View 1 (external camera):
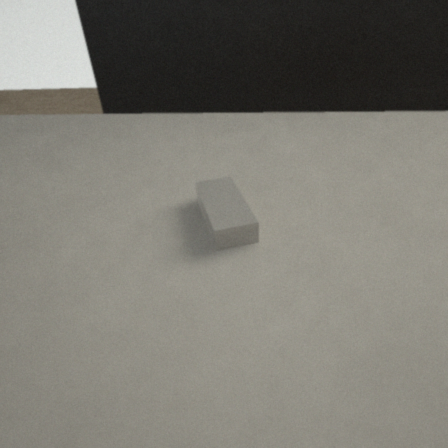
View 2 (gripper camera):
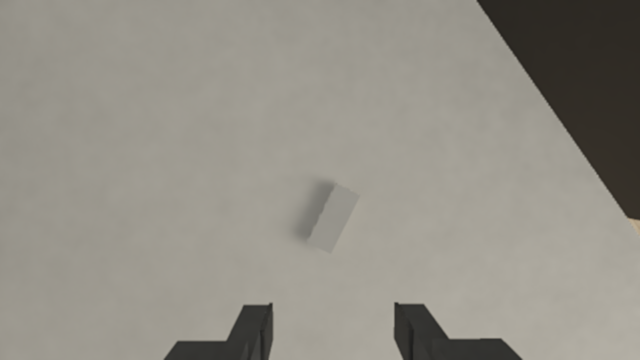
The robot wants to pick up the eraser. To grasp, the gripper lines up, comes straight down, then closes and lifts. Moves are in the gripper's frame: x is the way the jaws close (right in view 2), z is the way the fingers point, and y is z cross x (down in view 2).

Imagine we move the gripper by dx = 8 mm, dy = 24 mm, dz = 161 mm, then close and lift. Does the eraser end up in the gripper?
No.
